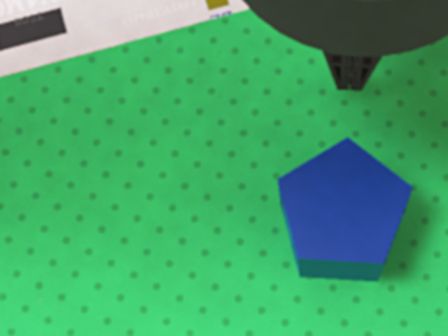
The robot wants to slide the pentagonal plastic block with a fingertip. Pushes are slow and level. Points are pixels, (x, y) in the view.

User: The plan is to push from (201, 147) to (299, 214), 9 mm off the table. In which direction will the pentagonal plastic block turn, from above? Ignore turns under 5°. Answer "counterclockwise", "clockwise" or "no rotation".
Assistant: counterclockwise
